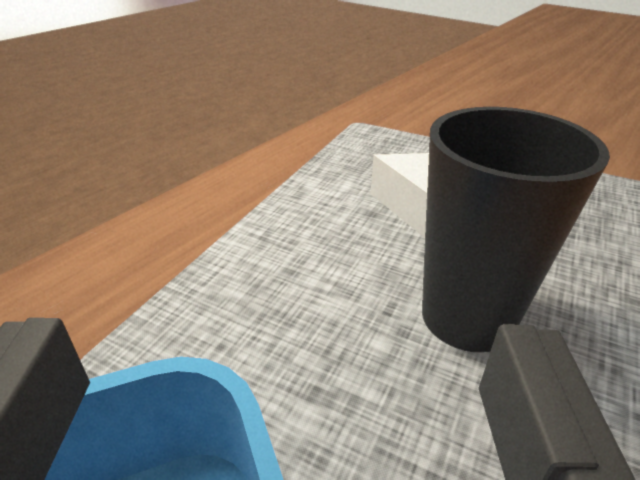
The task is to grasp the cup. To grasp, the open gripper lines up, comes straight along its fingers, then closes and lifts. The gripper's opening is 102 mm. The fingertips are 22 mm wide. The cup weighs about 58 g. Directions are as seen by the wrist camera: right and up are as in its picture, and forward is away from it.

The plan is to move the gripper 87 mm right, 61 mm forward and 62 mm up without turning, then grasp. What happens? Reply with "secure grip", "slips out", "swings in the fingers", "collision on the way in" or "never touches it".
secure grip

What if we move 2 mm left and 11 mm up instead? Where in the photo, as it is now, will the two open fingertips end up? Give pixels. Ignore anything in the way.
[71, 307] and [480, 313]

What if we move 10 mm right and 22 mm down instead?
[118, 440] and [527, 447]

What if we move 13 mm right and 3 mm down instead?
[130, 364] and [539, 370]

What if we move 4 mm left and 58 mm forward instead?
[147, 315] and [423, 319]

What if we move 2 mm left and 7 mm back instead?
[54, 359] and [490, 366]

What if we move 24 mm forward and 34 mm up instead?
[116, 221] and [457, 226]
